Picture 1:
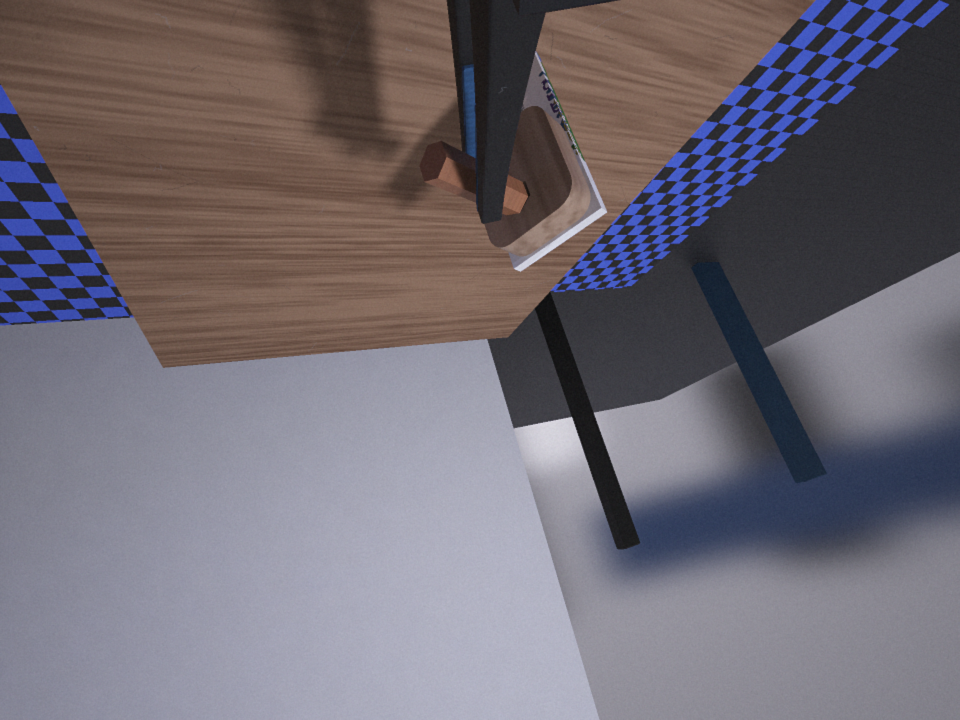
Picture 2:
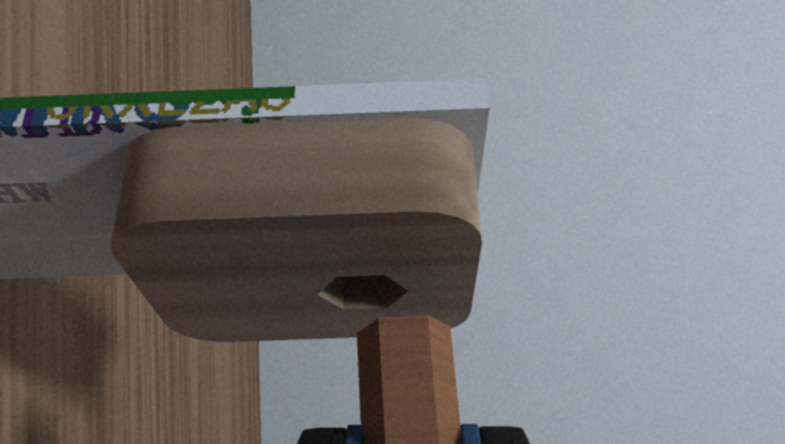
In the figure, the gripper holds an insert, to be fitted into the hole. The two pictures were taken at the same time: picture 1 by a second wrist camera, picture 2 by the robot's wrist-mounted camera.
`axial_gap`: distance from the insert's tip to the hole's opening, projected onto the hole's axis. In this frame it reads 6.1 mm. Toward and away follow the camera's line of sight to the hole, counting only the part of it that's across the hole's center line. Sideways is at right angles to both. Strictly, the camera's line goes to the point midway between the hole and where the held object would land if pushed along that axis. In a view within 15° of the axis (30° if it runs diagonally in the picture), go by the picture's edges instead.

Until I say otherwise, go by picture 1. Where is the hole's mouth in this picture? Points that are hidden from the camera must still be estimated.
[516, 197]
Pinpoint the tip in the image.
[514, 198]
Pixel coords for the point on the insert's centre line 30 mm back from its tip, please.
[448, 168]
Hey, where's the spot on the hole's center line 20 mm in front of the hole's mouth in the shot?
[478, 174]
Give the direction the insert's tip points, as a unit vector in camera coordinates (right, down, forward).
[0.68, 0.03, 0.73]
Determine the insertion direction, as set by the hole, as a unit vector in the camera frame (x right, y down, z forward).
[0.65, 0.08, 0.75]
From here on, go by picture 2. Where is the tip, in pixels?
[403, 329]
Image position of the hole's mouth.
[363, 292]
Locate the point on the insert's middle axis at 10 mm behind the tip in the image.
[409, 410]
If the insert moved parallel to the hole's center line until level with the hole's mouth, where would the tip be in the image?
[401, 285]
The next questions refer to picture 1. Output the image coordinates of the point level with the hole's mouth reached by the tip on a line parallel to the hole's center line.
[524, 205]
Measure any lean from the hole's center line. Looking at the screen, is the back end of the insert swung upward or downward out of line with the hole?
downward
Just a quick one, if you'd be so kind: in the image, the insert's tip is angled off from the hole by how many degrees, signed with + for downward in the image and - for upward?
-4°
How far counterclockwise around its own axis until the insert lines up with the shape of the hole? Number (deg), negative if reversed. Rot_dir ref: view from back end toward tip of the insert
0
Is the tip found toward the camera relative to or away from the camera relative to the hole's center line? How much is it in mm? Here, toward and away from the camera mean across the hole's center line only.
toward, 5.4 mm
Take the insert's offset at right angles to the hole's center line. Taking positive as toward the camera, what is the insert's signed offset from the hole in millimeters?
+5.4 mm
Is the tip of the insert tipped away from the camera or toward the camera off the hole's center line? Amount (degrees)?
0 degrees
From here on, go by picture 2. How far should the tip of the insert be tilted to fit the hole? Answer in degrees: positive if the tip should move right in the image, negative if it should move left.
+2°
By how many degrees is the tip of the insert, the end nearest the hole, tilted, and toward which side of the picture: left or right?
2° to the left
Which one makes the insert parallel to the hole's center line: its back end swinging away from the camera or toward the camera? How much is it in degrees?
toward, 3 degrees
